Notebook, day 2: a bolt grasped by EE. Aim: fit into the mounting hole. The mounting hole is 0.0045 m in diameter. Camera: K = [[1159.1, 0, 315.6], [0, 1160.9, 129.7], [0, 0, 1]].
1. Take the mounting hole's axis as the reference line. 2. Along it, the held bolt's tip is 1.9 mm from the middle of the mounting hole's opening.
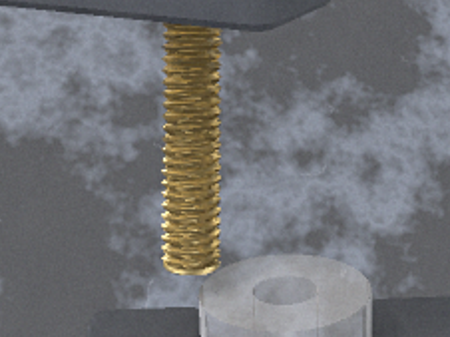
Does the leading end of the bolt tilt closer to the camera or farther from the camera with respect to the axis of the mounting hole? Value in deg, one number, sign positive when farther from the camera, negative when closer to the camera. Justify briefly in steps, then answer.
Leading end at (191, 266)
10 mm back along its center line: (191, 122)
If it were straight, that would be at (183, 126)
The difference has a component of 4.7 px farther from the camera
At about 4.72 px/mm, that's 4.7 / 4.72 = 1.0 mm
Its back end leans asin(1.0 / 10) = 6° that way, so its leading end points closer to the camera
Answer: -6
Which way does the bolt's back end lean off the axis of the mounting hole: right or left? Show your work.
Leading end at (191, 266)
10 mm back along its center line: (191, 122)
If it were straight, that would be at (183, 126)
The difference has a component of 8.2 px right
At about 15.33 px/mm, that's 8.2 / 15.33 = 0.5 mm
Its back end leans asin(0.5 / 10) = 3° that way, so its leading end points left
Answer: right
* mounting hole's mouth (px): (285, 290)
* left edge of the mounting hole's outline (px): (252, 292)
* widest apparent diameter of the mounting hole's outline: 65 px
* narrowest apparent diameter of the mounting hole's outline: 29 px
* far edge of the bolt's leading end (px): (191, 257)
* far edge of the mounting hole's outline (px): (283, 276)
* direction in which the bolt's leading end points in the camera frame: [-0.03, 0.98, 0.22]
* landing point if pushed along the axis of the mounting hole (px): (192, 292)
